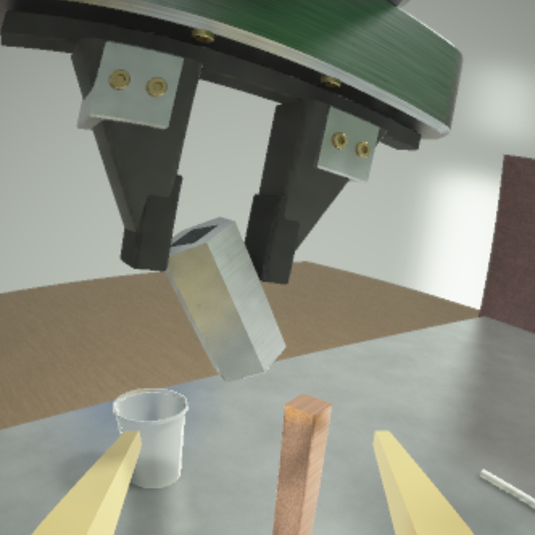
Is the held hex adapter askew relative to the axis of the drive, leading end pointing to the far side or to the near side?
far side
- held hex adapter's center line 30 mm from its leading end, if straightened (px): (255, 250)
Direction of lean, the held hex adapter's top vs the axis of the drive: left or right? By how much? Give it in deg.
left, 23 deg
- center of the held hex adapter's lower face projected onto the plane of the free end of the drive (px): (247, 381)
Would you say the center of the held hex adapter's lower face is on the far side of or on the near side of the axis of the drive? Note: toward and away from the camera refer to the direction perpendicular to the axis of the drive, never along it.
far side
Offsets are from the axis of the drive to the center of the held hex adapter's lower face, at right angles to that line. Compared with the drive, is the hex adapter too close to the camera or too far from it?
Too far
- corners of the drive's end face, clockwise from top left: (284, 404), (302, 393), (332, 403), (315, 415)
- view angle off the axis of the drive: 65 deg
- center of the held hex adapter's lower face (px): (249, 357)
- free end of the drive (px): (308, 404)
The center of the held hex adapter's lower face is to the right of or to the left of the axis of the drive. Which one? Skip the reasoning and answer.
left
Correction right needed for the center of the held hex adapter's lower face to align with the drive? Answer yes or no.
yes
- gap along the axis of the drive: 7 mm
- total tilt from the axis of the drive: 27 deg
